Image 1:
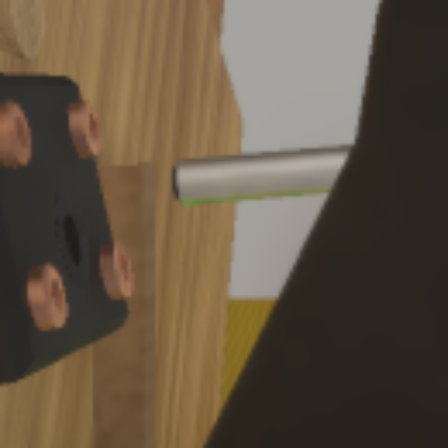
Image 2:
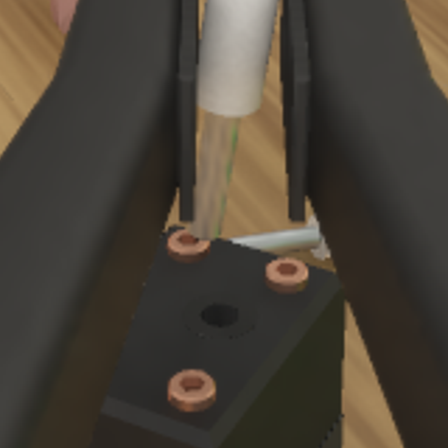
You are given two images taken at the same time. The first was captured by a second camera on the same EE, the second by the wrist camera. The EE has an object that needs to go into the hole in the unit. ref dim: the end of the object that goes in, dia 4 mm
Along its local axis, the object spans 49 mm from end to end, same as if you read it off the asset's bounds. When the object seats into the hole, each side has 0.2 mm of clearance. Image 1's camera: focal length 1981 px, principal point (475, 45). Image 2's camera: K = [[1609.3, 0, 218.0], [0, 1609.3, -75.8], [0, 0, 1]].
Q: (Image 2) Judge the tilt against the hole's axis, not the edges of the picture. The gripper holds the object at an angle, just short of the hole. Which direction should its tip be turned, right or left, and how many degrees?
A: Right, 7.5 degrees
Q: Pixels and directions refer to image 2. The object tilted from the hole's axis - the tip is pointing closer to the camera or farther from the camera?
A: farther
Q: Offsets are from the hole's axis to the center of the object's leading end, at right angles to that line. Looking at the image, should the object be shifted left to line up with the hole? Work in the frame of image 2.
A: No
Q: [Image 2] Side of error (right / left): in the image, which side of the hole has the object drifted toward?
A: Left
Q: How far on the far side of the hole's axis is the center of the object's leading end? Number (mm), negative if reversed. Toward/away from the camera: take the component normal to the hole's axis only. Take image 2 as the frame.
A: +2.1
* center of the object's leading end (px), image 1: (175, 183)
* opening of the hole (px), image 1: (72, 239)
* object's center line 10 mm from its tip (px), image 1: (290, 173)
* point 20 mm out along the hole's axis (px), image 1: (298, 188)
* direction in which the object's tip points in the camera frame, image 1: [-1.00, 0.09, 0.02]
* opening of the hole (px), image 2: (220, 315)
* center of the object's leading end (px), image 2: (203, 233)
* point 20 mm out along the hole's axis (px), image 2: (221, 162)
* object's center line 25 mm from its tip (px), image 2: (235, 41)
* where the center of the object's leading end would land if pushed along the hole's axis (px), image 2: (202, 304)
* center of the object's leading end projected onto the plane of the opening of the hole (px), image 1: (68, 207)
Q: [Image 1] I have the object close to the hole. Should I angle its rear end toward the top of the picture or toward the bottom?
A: Top
